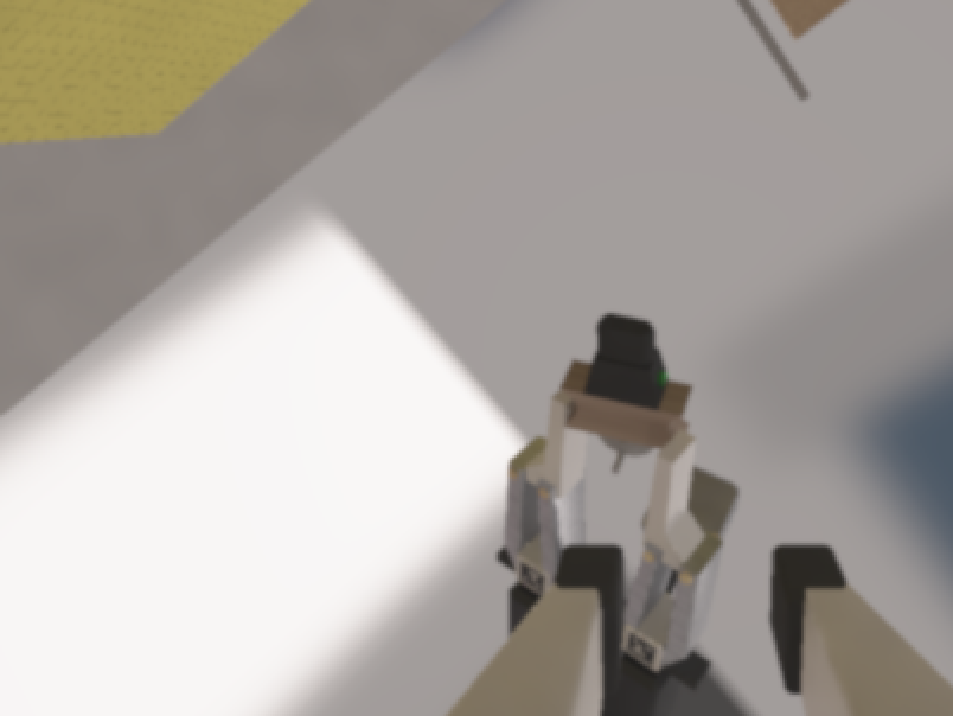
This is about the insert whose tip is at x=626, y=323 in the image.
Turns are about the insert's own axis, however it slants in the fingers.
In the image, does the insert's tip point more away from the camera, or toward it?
toward

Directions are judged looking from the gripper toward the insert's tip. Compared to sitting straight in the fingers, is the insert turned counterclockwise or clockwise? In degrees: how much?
clockwise, 18.1°

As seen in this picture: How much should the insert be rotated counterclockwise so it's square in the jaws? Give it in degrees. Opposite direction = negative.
-18.1
